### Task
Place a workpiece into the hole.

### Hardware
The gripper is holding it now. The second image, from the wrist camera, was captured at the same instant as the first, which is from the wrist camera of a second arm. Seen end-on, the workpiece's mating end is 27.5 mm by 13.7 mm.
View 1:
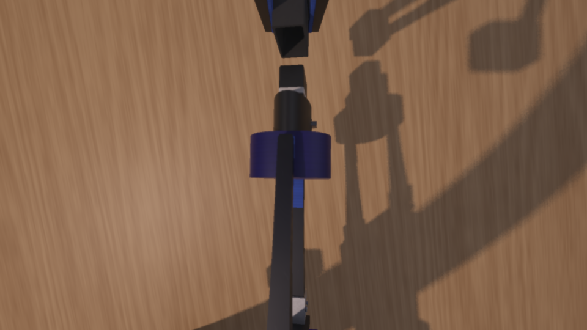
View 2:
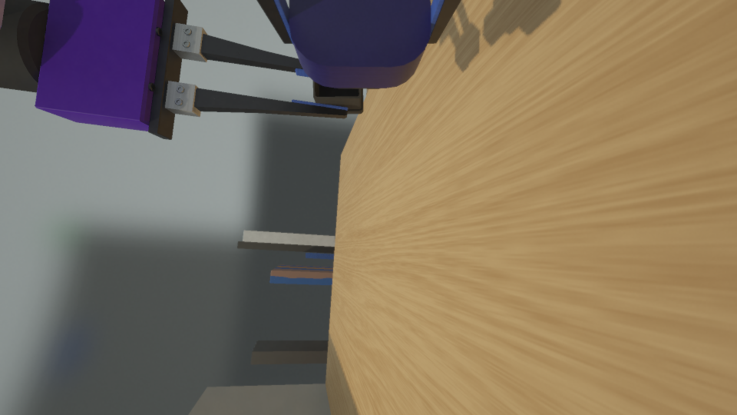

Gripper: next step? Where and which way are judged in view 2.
Move the workpiece 14 mm left and 2 mm farther from the camera. Then push it straight in.
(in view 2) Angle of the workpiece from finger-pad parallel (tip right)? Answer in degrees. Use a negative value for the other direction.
-2
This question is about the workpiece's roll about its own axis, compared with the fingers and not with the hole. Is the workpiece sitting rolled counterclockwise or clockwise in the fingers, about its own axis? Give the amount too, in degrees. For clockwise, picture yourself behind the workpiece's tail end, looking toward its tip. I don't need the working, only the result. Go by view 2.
0°
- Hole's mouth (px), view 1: (291, 43)
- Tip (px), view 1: (294, 75)
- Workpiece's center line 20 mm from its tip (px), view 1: (293, 107)
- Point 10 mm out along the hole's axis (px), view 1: (291, 60)
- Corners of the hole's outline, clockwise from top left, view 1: (274, 27), (302, 25), (306, 56), (283, 57)
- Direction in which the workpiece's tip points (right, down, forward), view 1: [0.01, -1.00, 0.07]
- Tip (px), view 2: (358, 78)
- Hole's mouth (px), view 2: (336, 85)
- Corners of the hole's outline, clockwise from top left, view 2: (314, 74), (358, 74), (359, 96), (314, 96)
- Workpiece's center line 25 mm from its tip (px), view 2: (359, 57)
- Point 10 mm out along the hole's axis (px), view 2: (335, 78)
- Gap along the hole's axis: 12 mm
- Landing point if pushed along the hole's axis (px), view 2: (358, 85)
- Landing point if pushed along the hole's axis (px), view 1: (294, 56)
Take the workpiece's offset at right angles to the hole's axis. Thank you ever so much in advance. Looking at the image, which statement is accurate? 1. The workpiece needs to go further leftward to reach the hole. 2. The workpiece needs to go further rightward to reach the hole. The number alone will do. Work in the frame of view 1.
1
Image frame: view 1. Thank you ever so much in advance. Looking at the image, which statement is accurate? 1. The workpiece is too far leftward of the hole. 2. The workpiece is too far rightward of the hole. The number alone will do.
2
